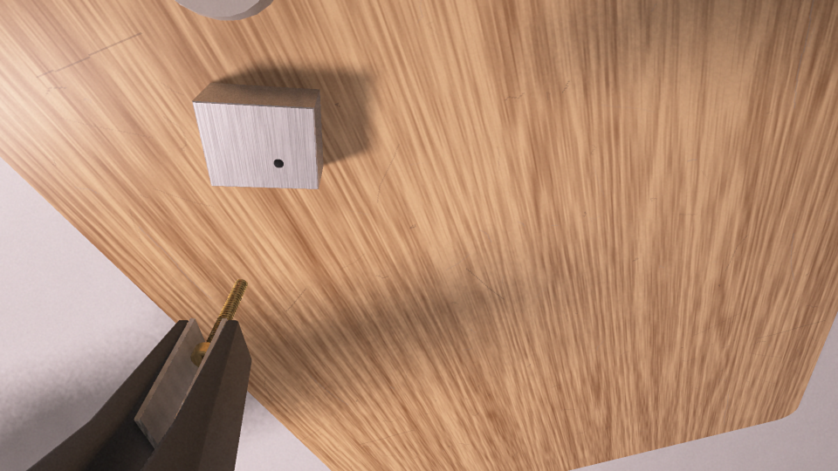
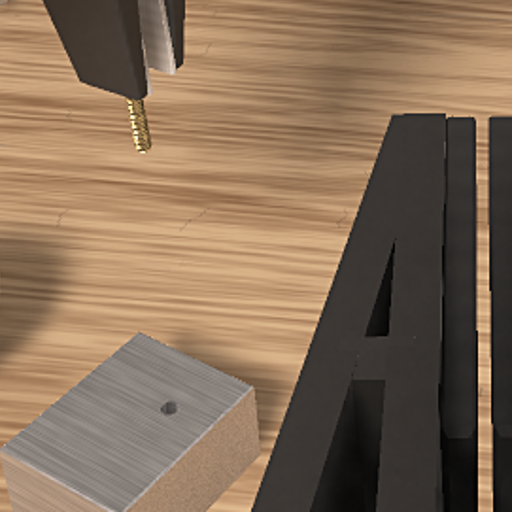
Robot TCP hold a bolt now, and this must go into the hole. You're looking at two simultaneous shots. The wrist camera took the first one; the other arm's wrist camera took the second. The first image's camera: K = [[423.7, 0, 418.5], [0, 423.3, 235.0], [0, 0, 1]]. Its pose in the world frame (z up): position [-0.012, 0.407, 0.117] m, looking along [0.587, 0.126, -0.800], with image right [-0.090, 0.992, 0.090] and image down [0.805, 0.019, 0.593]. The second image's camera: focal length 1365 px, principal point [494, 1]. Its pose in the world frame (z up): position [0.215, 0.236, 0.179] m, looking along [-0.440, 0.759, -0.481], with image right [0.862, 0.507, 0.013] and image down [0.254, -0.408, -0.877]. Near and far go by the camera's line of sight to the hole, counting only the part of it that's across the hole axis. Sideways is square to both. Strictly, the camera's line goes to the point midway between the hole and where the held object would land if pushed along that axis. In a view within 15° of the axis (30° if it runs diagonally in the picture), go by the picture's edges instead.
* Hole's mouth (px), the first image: [278, 163]
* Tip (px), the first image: [241, 283]
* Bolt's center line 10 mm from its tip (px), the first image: [227, 314]
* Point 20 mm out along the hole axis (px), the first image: [267, 192]
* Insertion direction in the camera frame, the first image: [-0.09, -0.59, 0.80]
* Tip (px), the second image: [144, 147]
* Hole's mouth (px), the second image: [170, 408]
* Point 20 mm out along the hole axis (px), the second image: [159, 331]
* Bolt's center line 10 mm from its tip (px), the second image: [134, 102]
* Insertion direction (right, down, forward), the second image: [-0.01, 0.88, 0.48]
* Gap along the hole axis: 61.6 mm
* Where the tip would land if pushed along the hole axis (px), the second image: [178, 403]
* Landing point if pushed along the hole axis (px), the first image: [284, 165]
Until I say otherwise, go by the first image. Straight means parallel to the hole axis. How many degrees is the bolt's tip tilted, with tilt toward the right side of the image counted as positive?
4°
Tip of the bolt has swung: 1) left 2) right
2
